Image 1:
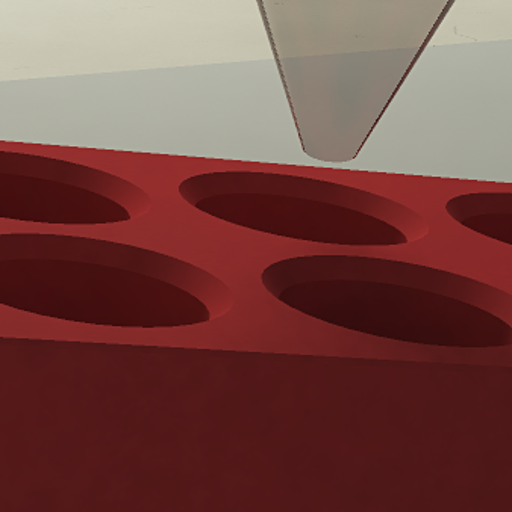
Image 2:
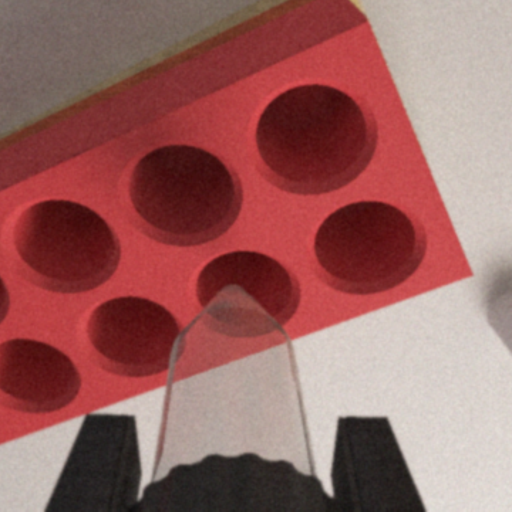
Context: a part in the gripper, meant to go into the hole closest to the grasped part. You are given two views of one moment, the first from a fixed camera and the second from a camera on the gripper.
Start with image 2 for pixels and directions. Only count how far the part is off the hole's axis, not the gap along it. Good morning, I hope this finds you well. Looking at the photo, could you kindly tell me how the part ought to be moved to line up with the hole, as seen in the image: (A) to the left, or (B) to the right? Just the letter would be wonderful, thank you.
B
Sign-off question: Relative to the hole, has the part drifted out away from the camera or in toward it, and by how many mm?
In toward the camera, 7.9 mm
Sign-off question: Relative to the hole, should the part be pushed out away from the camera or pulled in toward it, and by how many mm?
Out away from the camera, 7.9 mm
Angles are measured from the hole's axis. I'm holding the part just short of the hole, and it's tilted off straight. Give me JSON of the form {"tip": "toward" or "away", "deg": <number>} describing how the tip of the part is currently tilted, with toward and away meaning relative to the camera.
{"tip": "away", "deg": 11}
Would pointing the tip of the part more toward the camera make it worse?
No
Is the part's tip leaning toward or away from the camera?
It's leaning away from the camera.
